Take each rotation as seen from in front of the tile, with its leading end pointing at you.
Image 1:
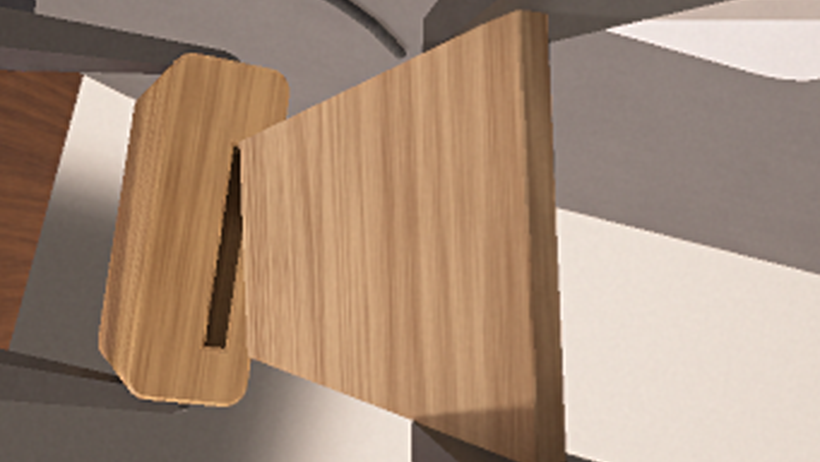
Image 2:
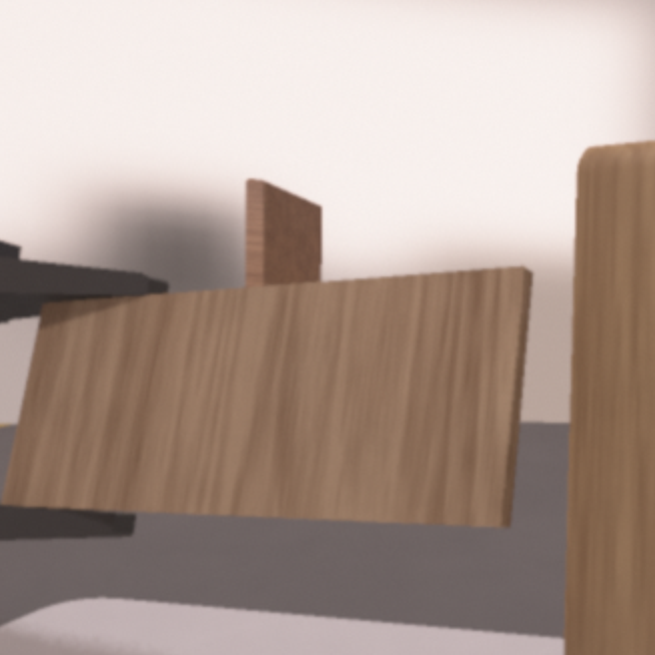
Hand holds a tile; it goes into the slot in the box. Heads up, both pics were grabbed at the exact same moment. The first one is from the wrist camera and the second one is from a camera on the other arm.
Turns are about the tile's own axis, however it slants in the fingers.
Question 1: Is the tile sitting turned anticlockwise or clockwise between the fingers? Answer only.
clockwise
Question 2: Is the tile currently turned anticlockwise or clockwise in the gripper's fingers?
clockwise
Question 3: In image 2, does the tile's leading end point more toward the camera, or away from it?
toward
